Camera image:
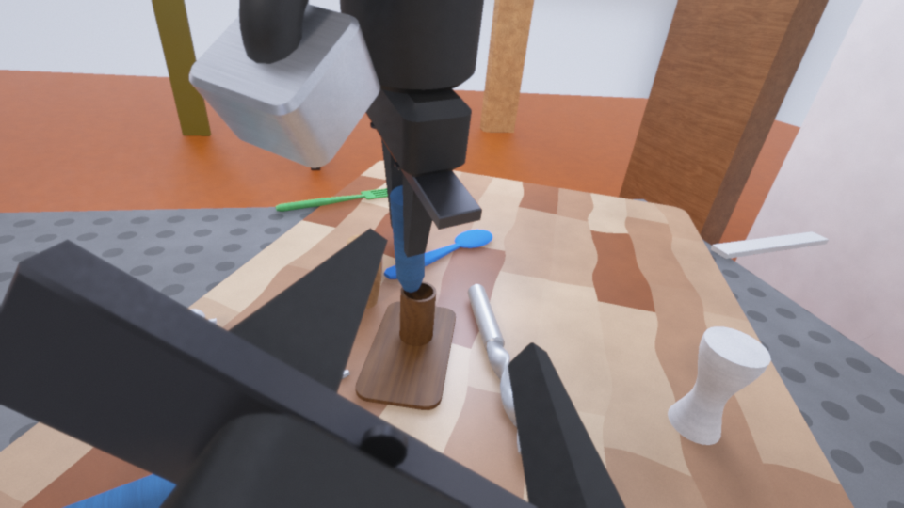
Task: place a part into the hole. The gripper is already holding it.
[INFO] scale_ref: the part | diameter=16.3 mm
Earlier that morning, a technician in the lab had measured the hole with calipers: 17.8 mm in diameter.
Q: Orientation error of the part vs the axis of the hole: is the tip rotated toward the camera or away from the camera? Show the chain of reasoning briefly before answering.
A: If it were straight, the part would be seen about 55° from end-on
It's seen about 40° from end-on
Its top leans 55 - 40 = 15° toward the camera, so its tip points away from the camera
Answer: Away
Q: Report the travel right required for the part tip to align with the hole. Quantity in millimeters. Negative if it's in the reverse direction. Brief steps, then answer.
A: Tip at [411, 285], hole at [418, 290]
Gap along the axis ≈ 1.6 mm
Pushed straight in, it lands at [410, 287]
Its miss has a component of 7.8 px left
Scale that way ≈ 1.7 px/mm
Offset = 7.8 / 1.7 = 4.6 mm
Answer: +4.6
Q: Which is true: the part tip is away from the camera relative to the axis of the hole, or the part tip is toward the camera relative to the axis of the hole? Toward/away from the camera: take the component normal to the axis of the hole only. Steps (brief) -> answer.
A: Tip at [411, 285], hole at [418, 290]
Gap along the axis ≈ 1.6 mm
Pushed straight in, it lands at [410, 287]
Its miss has a component of 3.1 px away from the camera
Scale that way ≈ 0.98 px/mm
Offset = 3.1 / 0.98 = 3.2 mm
Answer: Away
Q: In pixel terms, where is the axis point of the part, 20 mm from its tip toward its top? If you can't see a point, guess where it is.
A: [410, 262]
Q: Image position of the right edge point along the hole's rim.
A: [433, 291]
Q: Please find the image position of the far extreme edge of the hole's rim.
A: [418, 282]
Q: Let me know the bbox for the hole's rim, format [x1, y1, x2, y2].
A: [403, 282, 433, 300]
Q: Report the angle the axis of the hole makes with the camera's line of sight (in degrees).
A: 54 degrees
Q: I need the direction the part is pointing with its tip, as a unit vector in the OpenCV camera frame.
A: [-0.04, 0.70, 0.71]
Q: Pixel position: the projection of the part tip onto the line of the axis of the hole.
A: [418, 288]
